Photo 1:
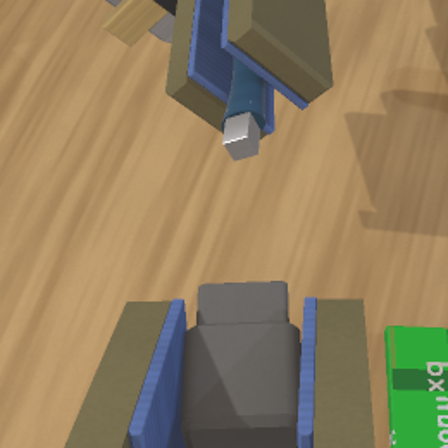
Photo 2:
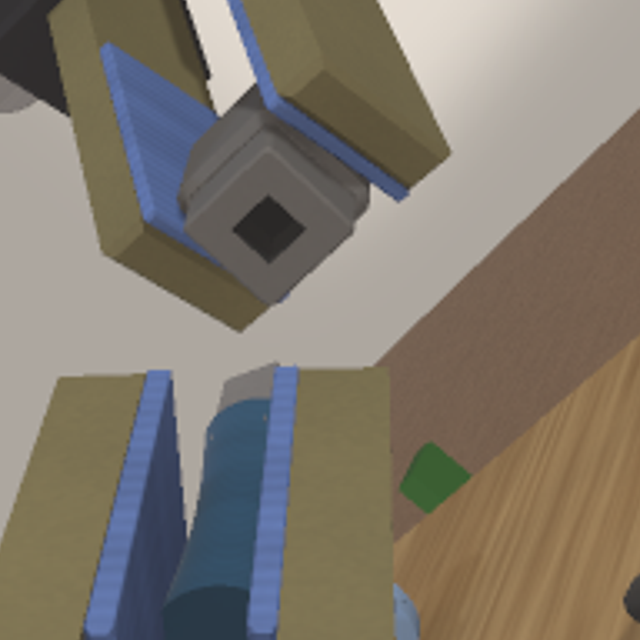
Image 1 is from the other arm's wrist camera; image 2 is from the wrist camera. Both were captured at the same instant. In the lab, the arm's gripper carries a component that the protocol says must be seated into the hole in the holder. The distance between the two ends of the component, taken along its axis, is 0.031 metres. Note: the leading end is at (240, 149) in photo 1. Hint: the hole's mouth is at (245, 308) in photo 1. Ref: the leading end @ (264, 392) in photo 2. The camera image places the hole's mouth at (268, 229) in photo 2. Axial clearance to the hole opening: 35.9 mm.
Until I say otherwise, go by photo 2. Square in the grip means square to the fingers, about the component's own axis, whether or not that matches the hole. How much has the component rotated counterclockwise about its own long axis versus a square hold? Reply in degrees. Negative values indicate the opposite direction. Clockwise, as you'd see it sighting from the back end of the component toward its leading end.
+22
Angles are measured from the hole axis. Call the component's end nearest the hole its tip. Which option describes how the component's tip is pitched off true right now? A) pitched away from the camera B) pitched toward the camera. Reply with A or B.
B
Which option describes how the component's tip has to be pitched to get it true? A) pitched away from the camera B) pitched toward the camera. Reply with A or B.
A
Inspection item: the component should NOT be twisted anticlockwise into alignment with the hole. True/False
False
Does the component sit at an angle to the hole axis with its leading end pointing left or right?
Right
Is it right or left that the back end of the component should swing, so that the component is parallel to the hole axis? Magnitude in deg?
Right, 3°
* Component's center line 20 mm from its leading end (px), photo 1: (248, 79)
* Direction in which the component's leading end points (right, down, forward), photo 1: [-0.02, 0.85, -0.53]
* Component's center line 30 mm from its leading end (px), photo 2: (215, 615)
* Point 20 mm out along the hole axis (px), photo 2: (256, 312)
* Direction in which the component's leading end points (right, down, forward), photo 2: [0.06, -0.57, 0.82]
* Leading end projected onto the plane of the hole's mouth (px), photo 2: (284, 229)
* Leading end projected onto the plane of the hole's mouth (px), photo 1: (237, 312)
